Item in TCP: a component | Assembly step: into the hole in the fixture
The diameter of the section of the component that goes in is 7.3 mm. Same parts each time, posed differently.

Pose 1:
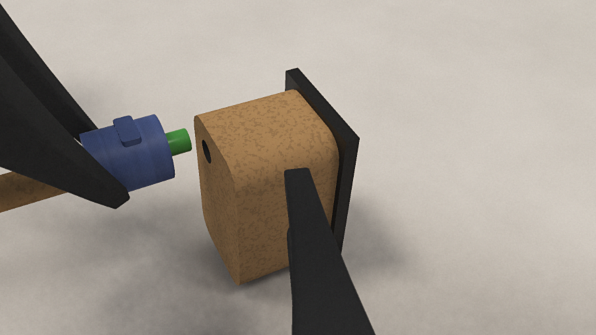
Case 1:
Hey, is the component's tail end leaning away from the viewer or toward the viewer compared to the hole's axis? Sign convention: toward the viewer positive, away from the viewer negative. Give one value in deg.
0
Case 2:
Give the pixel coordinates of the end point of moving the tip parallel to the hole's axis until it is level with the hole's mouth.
[200, 135]
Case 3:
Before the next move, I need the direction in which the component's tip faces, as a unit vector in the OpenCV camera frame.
[0.89, -0.29, 0.35]

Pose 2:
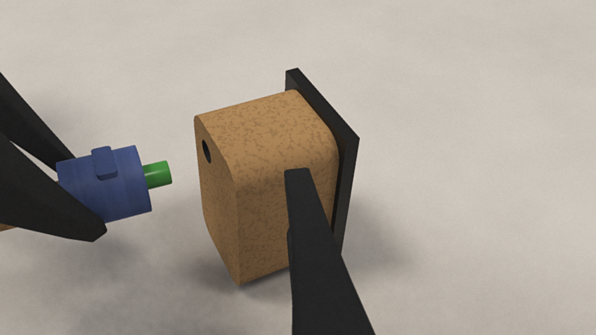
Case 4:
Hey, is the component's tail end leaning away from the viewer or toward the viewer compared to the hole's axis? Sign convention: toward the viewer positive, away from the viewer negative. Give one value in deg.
-3
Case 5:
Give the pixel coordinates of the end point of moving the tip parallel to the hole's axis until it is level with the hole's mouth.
[210, 159]
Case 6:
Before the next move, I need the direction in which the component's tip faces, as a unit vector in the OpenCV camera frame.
[0.92, -0.24, 0.31]

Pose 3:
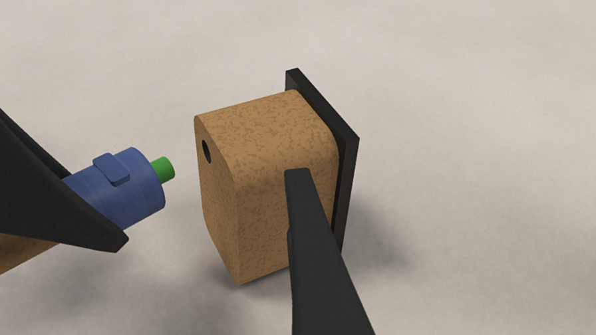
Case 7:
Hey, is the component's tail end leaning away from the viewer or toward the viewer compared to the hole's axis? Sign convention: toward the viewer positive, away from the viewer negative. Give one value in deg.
12
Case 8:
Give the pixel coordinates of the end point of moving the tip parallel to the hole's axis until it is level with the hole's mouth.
[208, 154]
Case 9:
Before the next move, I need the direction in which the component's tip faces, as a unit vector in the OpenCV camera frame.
[0.74, -0.43, 0.52]

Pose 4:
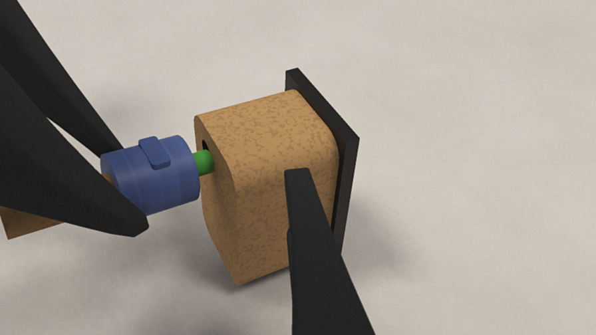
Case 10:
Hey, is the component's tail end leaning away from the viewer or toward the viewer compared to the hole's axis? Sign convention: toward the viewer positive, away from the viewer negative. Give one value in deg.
7
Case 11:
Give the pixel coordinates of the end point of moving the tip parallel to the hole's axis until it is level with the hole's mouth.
[211, 160]
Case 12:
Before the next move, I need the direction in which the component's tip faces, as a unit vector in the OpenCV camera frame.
[0.84, -0.27, 0.47]

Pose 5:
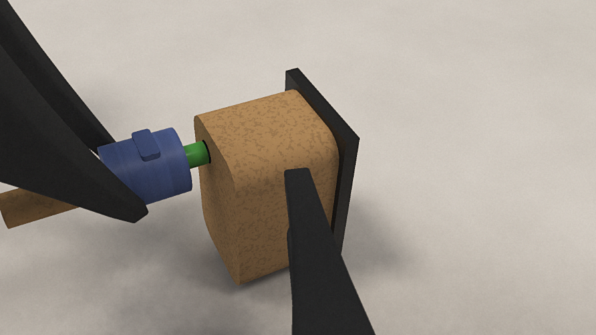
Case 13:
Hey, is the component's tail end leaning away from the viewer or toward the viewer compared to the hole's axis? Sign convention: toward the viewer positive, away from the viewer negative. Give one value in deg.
0
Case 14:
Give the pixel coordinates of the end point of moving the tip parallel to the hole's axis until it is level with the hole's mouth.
[206, 151]
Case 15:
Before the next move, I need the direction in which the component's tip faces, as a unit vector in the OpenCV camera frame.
[0.89, -0.29, 0.36]

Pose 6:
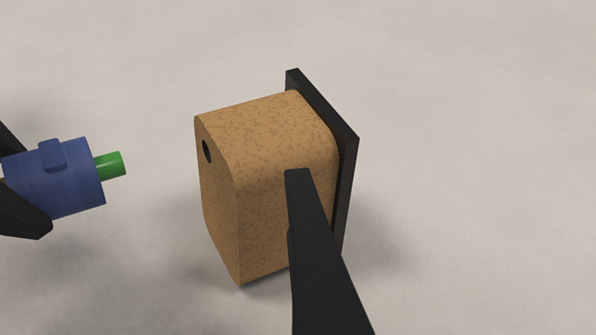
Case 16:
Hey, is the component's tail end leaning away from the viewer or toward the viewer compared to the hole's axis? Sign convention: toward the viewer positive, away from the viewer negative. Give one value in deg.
0
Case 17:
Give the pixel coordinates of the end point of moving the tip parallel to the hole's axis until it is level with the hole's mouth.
[204, 139]
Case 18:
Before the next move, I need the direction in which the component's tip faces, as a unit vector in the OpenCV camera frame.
[0.89, -0.29, 0.36]
